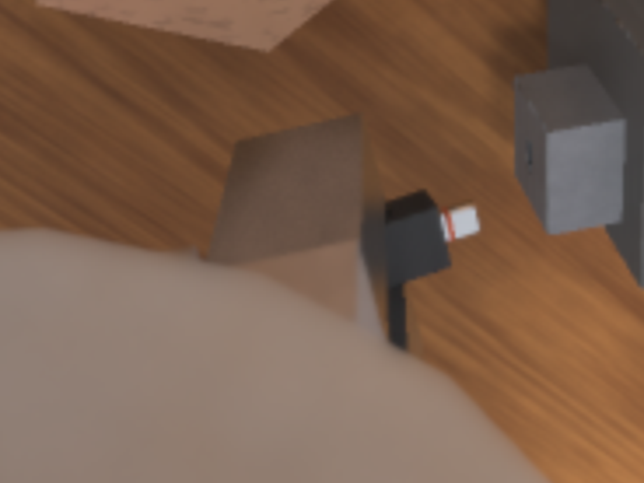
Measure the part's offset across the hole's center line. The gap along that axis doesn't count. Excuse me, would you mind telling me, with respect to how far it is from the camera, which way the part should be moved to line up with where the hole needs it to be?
Farther from the camera
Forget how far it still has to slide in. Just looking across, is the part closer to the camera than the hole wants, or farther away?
closer
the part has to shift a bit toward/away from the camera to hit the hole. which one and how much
away, 8.1 mm
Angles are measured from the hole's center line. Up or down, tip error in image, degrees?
Up 8°
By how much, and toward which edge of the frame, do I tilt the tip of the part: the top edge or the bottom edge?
8° toward the bottom edge
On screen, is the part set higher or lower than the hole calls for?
lower
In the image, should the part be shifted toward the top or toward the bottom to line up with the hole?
Toward the top
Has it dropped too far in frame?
Yes
